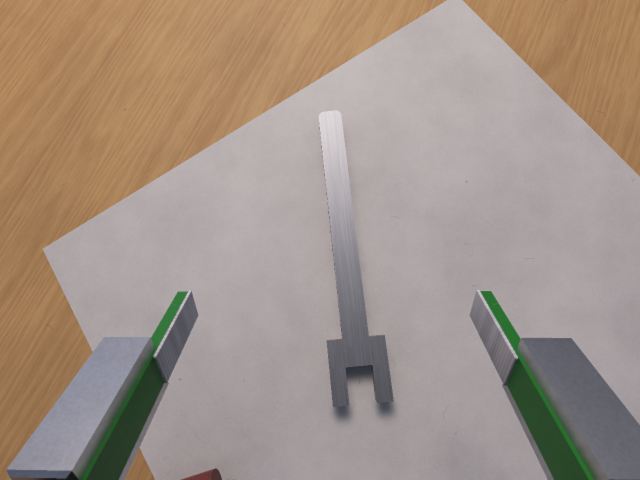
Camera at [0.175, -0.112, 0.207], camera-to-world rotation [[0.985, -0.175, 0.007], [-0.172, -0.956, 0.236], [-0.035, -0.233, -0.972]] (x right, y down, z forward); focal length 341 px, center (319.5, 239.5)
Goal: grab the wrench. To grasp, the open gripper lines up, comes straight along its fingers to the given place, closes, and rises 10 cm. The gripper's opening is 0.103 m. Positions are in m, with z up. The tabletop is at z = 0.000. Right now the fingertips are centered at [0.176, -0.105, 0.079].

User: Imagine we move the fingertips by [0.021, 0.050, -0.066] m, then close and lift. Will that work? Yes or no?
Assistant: No
